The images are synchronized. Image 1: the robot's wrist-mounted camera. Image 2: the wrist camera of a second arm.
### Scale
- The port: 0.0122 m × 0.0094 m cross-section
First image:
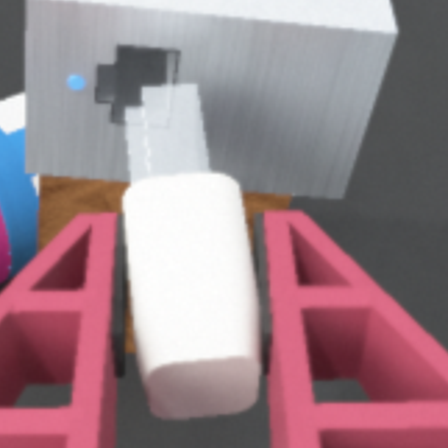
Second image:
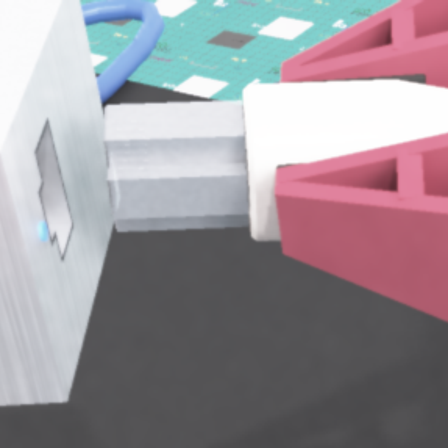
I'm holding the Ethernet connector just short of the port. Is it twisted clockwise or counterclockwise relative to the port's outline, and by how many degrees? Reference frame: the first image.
Counterclockwise, 8 degrees.

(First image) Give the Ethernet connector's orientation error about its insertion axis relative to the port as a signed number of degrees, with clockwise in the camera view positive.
-8°

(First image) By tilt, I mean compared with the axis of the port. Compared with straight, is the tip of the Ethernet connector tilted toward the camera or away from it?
The tip is tilted 5° toward the camera.

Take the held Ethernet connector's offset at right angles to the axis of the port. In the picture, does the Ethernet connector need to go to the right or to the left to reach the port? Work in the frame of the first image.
It needs to go to the left.

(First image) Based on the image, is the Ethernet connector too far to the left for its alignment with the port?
No

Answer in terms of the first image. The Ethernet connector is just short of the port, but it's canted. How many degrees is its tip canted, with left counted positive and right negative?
+6°

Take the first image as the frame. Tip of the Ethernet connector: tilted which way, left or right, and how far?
6° to the left
